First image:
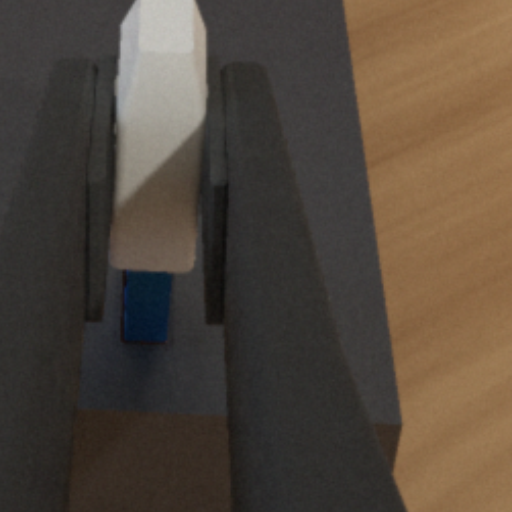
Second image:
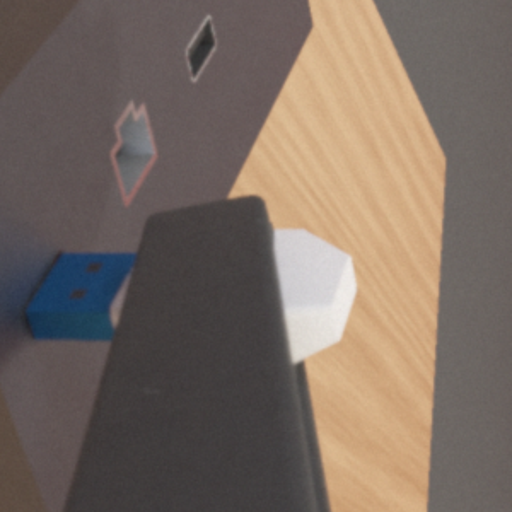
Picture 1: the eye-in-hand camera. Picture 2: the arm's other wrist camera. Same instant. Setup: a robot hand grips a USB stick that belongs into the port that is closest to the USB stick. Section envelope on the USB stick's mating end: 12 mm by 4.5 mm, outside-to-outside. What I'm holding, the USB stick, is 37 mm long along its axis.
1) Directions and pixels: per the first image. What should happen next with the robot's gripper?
It's lined up and straight, so push it straight in.
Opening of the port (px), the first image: (144, 301)
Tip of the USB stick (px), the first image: (146, 301)
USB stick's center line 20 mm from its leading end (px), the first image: (156, 157)
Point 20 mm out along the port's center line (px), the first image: (154, 158)
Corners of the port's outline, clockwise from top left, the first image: (123, 259), (168, 261), (167, 345), (119, 343)
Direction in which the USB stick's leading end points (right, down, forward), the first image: [-0.05, 0.83, 0.56]
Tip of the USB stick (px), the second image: (48, 295)
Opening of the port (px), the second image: (46, 293)
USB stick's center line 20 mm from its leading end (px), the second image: (202, 296)
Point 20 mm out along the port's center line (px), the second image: (201, 294)
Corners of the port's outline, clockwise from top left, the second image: (60, 247), (70, 279), (32, 342), (21, 308)
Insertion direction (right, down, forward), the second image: [-0.94, 0.01, 0.33]
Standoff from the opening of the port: 0.2 mm
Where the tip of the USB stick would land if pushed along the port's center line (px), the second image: (47, 295)
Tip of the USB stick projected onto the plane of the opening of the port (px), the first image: (146, 302)
